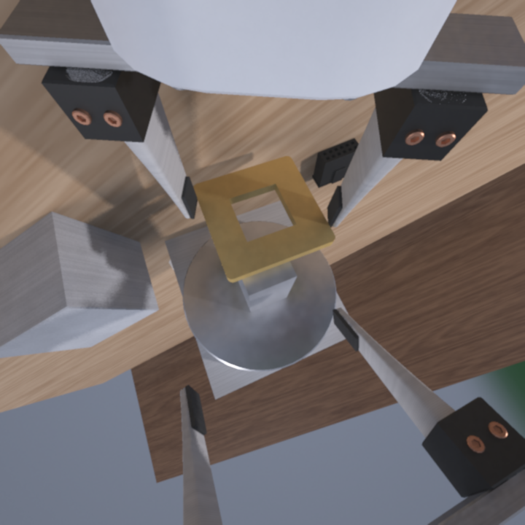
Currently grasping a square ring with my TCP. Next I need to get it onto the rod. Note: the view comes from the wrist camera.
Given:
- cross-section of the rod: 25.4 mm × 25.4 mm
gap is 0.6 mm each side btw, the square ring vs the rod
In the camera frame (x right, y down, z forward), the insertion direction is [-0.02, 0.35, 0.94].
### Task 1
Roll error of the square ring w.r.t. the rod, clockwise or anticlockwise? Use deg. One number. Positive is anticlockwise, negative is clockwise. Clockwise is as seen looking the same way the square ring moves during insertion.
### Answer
-0.7

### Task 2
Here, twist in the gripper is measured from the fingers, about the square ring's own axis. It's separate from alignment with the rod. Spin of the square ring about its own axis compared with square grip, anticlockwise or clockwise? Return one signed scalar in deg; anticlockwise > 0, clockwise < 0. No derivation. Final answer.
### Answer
25.5

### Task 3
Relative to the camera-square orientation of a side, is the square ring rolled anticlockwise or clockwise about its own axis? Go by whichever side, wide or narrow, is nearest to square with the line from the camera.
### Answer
Anticlockwise

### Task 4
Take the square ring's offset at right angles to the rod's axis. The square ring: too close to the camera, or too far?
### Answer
Too far
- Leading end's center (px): (261, 217)
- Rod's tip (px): (263, 262)
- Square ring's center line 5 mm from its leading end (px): (262, 211)
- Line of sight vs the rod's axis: 20.6°
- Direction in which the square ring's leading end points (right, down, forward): [-0.02, 0.35, 0.94]
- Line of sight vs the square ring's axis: 30.8°
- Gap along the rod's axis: 0 mm
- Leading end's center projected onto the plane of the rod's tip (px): (261, 217)
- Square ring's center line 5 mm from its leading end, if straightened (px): (262, 211)
